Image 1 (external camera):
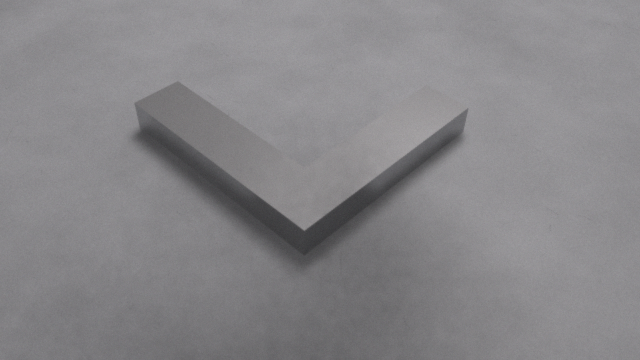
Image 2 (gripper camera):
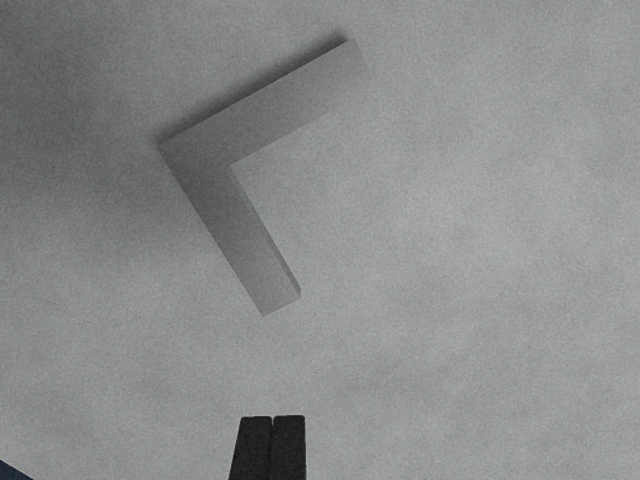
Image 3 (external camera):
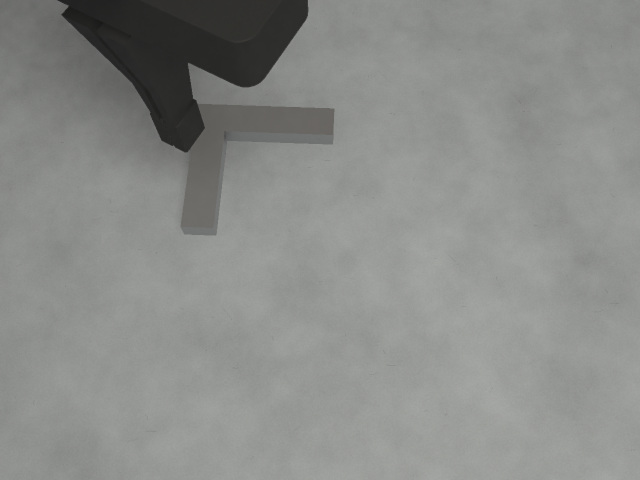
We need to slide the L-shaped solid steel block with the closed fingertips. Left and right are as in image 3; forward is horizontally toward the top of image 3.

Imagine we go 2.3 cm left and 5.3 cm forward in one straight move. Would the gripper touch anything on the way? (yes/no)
no
